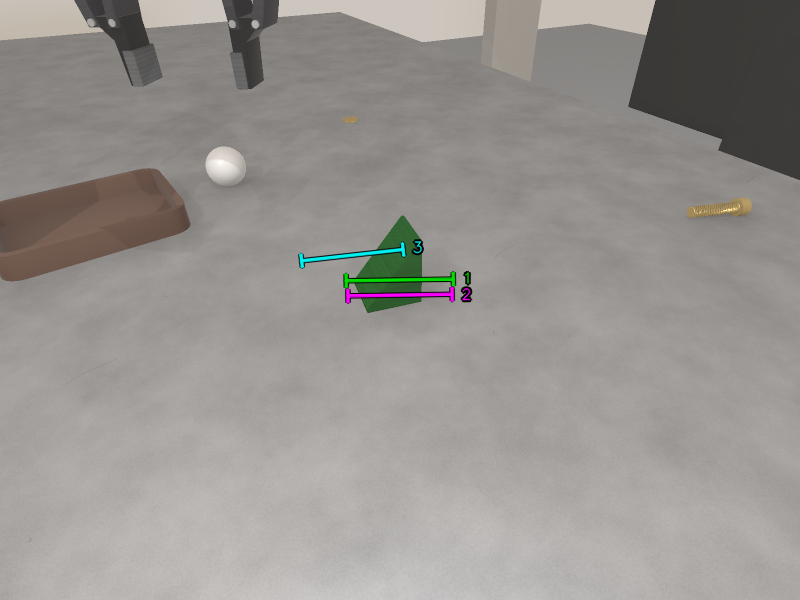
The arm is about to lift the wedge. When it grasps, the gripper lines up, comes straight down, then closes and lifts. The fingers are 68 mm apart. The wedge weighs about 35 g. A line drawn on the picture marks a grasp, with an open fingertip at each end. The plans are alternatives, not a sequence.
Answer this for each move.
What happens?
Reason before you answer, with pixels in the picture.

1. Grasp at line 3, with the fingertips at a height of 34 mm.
Open fingertips: (301, 260) and (403, 249)
Way in: a finger hits the wedge at (404, 221).
Answer: A finger hits the wedge on the way in.

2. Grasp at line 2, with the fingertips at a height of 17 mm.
Open fingertips: (347, 295) and (452, 294)
Way in: clear.
The fingers overlap it by 23 mm from their tips.
They meet a corner or a slope.
That's too steep for friction to hold.
Answer: It slips out as the fingers close.
